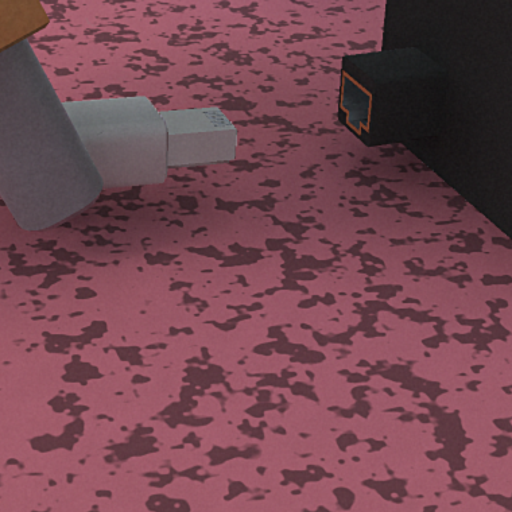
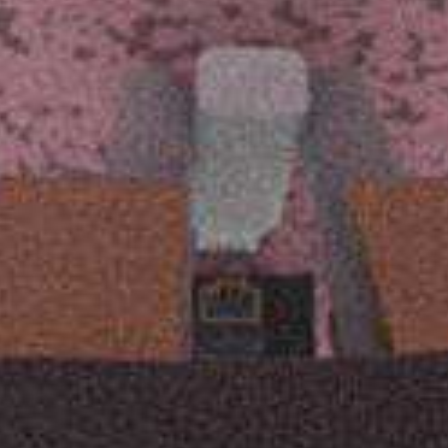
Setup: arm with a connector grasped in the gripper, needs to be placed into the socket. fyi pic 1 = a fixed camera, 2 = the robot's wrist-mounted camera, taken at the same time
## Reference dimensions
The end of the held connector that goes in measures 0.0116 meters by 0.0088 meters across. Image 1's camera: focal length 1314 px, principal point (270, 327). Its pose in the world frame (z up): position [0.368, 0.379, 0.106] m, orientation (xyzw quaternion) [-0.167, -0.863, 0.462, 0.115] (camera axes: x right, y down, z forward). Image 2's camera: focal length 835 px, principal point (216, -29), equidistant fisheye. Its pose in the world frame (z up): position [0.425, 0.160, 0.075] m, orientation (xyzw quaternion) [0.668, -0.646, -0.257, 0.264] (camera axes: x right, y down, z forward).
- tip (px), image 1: (226, 132)
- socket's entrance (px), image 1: (355, 101)
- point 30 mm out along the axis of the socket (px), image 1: (223, 119)
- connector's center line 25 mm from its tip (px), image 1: (106, 143)
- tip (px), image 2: (225, 235)
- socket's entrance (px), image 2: (230, 304)
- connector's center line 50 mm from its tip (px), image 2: (251, 89)
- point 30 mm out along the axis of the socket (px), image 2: (237, 245)
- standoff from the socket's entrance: 30 mm
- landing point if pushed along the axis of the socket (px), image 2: (220, 296)
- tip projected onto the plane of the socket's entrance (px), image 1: (360, 114)
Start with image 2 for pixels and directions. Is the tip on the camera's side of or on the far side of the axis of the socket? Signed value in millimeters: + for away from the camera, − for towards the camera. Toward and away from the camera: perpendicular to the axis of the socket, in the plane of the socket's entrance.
+2
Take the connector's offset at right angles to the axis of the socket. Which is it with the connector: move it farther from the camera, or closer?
Move it closer to the camera, 2 mm.
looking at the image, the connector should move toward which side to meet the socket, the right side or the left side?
the right side
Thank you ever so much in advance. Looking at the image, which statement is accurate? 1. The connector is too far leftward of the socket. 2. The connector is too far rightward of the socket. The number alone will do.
1
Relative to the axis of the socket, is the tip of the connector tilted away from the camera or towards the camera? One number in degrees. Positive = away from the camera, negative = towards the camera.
+2
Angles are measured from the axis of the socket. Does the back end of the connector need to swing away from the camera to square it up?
Yes
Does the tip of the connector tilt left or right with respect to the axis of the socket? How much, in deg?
left, 2 deg
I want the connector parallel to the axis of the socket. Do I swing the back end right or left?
left
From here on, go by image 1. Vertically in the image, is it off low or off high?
Low
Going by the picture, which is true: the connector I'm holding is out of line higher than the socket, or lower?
lower
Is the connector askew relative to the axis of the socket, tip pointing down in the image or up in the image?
down
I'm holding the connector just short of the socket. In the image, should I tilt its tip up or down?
Up
